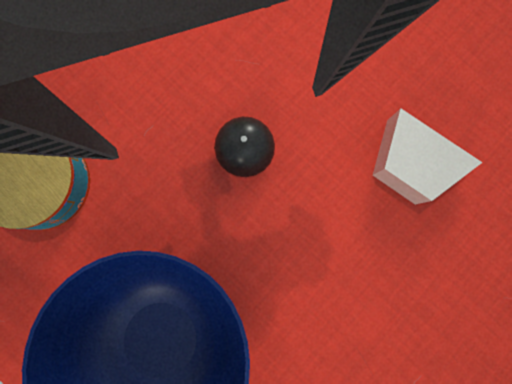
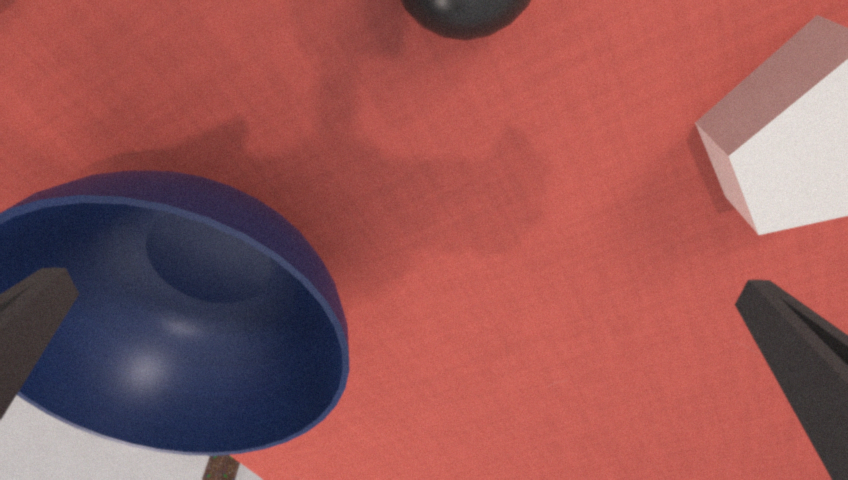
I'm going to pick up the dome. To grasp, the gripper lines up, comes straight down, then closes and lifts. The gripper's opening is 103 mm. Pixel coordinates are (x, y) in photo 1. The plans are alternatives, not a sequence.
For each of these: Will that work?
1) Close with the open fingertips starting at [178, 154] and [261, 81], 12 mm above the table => No.
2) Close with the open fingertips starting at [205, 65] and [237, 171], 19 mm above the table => No.
